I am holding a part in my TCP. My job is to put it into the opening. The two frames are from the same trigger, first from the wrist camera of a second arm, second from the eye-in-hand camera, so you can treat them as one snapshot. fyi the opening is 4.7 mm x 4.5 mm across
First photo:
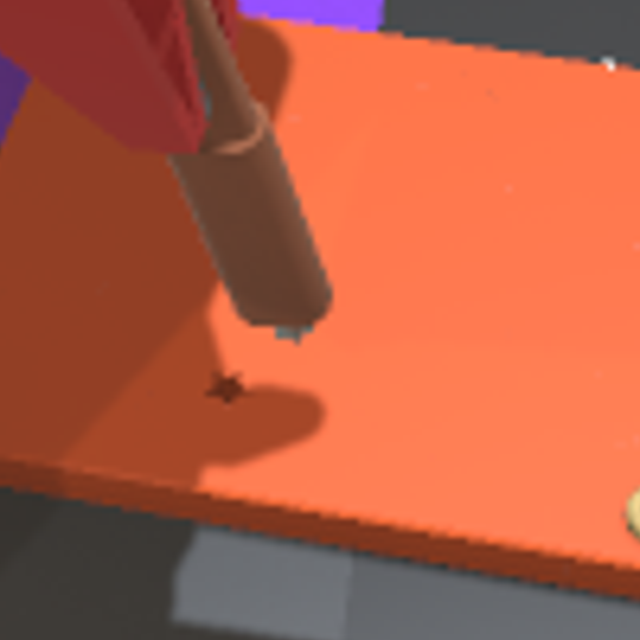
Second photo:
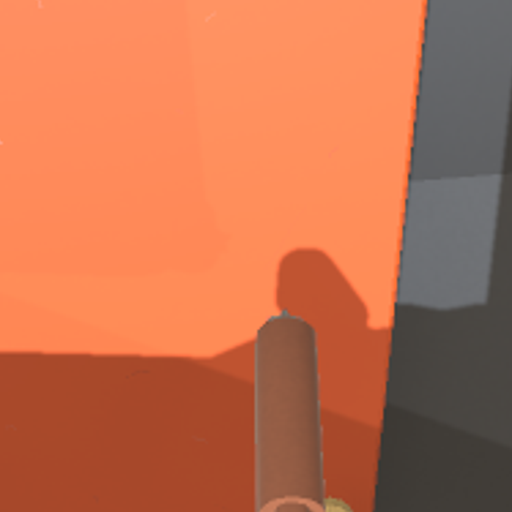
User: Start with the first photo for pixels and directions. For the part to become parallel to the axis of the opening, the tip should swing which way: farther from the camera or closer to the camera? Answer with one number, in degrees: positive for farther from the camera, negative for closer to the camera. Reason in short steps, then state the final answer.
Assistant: Tip at [295, 330]
20 mm back along its center line: [241, 195]
If it were straight, that would be at [278, 194]
The difference has a component of 6.0 px farther from the camera
At about 8.71 px/mm, that's 6.0 / 8.71 = 0.7 mm
Its rear end leans asin(0.7 / 20) = 2° that way, so its tip points closer to the camera
Answer: 2
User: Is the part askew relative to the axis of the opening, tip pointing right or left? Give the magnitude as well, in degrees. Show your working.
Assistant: Tip at [295, 330]
20 mm back along its center line: [241, 195]
If it were straight, that would be at [278, 194]
The difference has a component of 36.6 px left
At about 11.47 px/mm, that's 36.6 / 11.47 = 3.2 mm
Its rear end leans asin(3.2 / 20) = 9° that way, so its tip points right
Answer: right, 9°
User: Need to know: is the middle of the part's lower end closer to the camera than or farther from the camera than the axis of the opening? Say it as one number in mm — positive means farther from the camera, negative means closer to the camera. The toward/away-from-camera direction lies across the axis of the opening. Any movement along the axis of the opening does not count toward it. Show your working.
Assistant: The first photo: tip at [295, 330], opening at [227, 388]
The second photo: tip at [284, 321], opening at [285, 327]
Let g be the gap along the axis, d the offset away from the first photo's camera, and s the offset to the right in the first photo
s ≈ 7.4 mm
In the first photo it looks 4.3 mm out along the axis: 0.58 g + 0.81 d - 0.02 s = 4.3
In the second photo it looks -0.1 mm across the axis (right is positive): -0.94 d - 0.33 s = -0.1
Solving: g = 11.1 mm, d = -2.5 mm
Answer: -2.5
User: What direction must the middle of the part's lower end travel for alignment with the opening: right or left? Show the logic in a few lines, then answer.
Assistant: Tip at [295, 330], opening at [227, 388]
Gap along the axis ≈ 11.0 mm
Pushed straight in, it lands at [304, 396]
Its miss has a component of 74.4 px right
Scale that way ≈ 10.08 px/mm
Offset = 74.4 / 10.08 = 7.4 mm
Answer: left
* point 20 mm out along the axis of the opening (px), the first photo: [205, 263]
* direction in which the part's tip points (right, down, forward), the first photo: [0.18, 0.58, 0.80]
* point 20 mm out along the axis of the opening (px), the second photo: [285, 431]
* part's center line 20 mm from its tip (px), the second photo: [288, 459]
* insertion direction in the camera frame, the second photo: [0.05, -0.63, 0.77]
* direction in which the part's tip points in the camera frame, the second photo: [0.02, -0.75, 0.66]
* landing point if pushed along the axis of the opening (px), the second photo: [283, 268]
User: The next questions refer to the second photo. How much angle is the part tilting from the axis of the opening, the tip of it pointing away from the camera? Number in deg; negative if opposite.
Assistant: -9
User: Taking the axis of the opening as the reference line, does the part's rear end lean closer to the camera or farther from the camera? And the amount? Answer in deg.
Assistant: farther, 9°
